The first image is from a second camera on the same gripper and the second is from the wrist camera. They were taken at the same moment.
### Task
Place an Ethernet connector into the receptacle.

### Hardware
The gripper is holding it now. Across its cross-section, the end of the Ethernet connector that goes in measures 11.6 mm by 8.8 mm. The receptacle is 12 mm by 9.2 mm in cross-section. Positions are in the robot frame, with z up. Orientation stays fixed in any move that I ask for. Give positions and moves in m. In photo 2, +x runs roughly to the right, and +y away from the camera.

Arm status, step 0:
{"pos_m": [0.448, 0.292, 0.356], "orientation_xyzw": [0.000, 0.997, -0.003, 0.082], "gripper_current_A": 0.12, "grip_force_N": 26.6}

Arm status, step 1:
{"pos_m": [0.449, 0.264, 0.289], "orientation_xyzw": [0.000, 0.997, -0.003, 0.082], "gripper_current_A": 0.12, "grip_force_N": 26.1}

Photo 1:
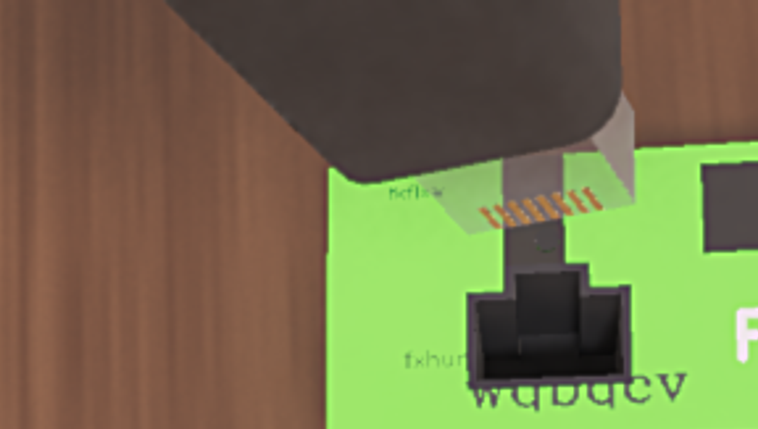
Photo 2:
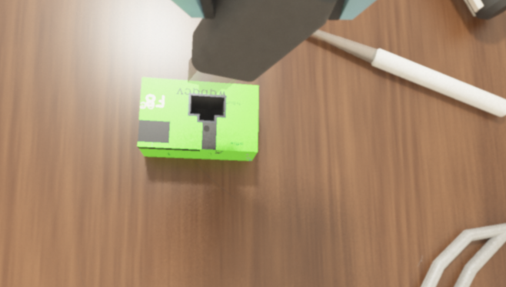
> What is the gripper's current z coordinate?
0.289
